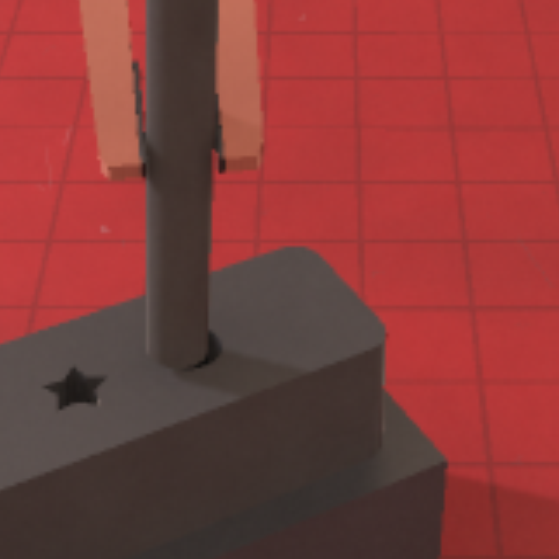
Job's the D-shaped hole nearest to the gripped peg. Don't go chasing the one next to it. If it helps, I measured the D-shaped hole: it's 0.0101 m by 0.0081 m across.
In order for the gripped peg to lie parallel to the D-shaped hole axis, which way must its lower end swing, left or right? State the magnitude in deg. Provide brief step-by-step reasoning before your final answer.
Lower end at [177, 348]
50 mm back along its center line: [181, 59]
If it were straight, that would be at [152, 64]
The difference has a component of 29.9 px right
At about 7.54 px/mm, that's 29.9 / 7.54 = 4.0 mm
Its rear end leans asin(4.0 / 50) = 5° that way, so its lower end points left
Answer: 5 deg right

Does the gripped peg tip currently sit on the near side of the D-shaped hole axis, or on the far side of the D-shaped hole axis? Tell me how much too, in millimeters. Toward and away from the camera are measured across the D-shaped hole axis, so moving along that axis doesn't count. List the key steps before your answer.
Lower end at [177, 348], D-shaped hole at [190, 347]
Gap along the axis ≈ 1.7 mm
Pushed straight in, it lands at [177, 356]
Its miss has a component of 8.0 px to the near side
Scale that way ≈ 4.19 px/mm
Offset = 8.0 / 4.19 = 1.9 mm
Answer: 1.9 mm to the near side

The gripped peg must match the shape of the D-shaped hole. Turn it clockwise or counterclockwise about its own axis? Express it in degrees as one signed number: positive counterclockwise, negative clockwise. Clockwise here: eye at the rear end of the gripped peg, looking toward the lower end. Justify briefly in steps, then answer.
Across its lower end, its midline runs from [146, 349] to [207, 347]
Matched to the D-shaped hole, that would run from [149, 356] to [204, 340]
So it's rolled about 22° clockwise
Answer: 22

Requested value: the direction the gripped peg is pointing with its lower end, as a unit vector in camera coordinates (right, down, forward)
[-0.08, 0.76, 0.65]

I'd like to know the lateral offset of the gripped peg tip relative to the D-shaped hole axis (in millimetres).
2.8
